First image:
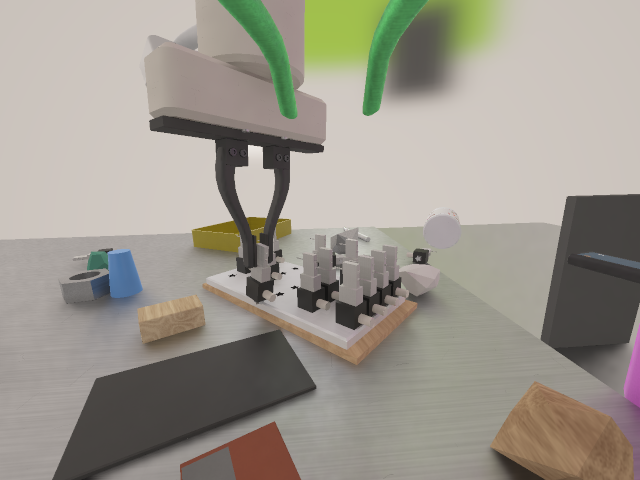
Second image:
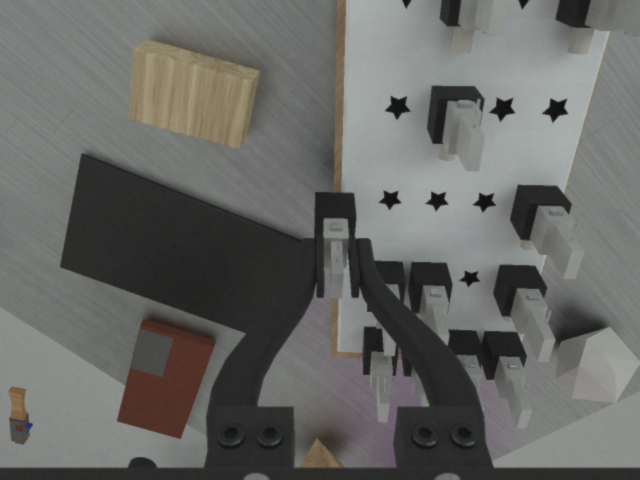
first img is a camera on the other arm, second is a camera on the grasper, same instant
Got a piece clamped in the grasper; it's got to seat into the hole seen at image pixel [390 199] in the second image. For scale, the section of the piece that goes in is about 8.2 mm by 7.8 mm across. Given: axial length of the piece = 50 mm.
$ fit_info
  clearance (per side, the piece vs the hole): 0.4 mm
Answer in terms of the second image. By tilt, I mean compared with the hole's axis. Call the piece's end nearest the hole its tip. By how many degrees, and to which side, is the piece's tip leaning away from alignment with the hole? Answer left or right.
3 degrees, left

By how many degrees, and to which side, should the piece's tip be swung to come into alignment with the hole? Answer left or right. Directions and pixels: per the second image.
3 degrees, right

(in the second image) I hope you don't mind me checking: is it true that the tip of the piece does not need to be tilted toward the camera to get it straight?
Yes

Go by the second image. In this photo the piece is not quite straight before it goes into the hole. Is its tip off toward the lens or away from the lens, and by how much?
Toward the lens, 8°
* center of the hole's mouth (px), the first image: (279, 294)
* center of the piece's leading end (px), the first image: (259, 302)
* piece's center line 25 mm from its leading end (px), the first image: (260, 274)
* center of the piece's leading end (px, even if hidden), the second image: (333, 200)
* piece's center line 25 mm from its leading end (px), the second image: (335, 239)
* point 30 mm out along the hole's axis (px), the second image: (395, 237)
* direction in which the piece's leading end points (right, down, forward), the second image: [0.00, -0.63, 0.78]
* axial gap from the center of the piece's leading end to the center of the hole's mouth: 0.11 cm
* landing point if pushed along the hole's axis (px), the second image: (333, 199)
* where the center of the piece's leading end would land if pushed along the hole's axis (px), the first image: (259, 303)

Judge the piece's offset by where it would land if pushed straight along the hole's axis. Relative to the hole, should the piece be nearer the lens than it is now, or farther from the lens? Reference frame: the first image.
Farther

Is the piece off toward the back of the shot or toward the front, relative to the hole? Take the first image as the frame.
Toward the front
